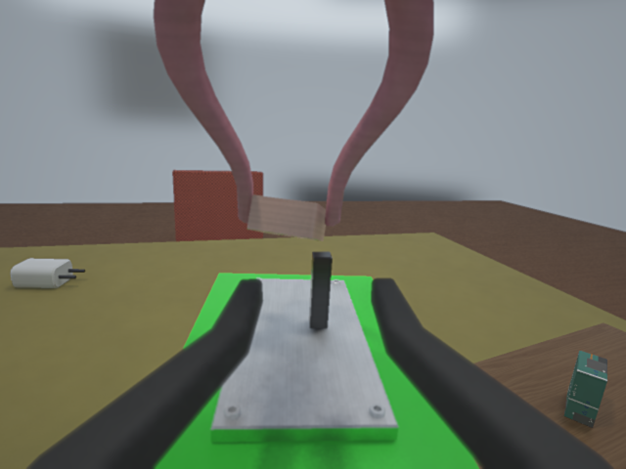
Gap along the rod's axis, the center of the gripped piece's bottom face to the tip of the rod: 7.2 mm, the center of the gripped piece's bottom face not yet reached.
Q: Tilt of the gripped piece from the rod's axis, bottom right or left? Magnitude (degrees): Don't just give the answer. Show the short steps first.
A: Bottom at [287, 235]
10 mm back along its center line: [291, 213]
If it were straight, that would be at [288, 213]
The difference has a component of 2.5 px right
At about 2.33 px/mm, that's 2.5 / 2.33 = 1.1 mm
Its back end leans asin(1.1 / 10) = 6° that way, so its bottom points left
Final answer: Left, 6 deg
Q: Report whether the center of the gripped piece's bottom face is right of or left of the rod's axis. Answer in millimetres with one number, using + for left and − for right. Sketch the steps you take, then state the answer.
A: Bottom at [287, 235], rod at [322, 254]
Gap along the axis ≈ 7.2 mm
Pushed straight on, it lands at [286, 251]
Its miss has a component of 35.4 px left
Scale that way ≈ 2.29 px/mm
Offset = 35.4 / 2.29 = 15.5 mm
Final answer: 15.5
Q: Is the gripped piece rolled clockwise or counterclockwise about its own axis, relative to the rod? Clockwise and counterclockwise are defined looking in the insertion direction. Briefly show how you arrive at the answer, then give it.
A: Across its bottom, its midline runs from [257, 231] to [318, 240]
Matched to the rod, that would run from [255, 230] to [318, 240]
So it's rolled about 17° clockwise
Final answer: Clockwise
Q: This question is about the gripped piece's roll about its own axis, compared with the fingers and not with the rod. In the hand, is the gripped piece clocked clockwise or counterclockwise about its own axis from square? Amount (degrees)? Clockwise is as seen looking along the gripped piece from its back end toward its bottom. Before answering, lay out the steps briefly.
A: Across its bottom, its midline runs from [257, 231] to [318, 240]
Square in the fingers, that would run from [255, 230] to [318, 240]
So it's rolled about 16° clockwise
Final answer: Clockwise, 16 deg
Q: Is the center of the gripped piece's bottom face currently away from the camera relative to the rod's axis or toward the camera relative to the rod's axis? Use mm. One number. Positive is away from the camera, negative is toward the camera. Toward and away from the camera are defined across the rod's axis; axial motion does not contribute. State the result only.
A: 1.7
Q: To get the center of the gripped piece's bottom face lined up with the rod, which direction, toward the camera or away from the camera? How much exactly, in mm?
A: Toward, 1.7 mm
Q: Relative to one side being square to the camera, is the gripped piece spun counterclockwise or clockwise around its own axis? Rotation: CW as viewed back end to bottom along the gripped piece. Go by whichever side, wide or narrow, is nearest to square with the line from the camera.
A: Clockwise
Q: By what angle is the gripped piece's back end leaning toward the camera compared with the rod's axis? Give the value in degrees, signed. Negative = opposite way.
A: -17
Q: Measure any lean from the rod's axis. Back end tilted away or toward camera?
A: away
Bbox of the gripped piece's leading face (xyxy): [246, 228, 323, 241]
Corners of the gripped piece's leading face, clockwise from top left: [246, 228], [311, 238], [323, 241], [267, 233]
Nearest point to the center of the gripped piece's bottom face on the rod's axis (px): [323, 238]
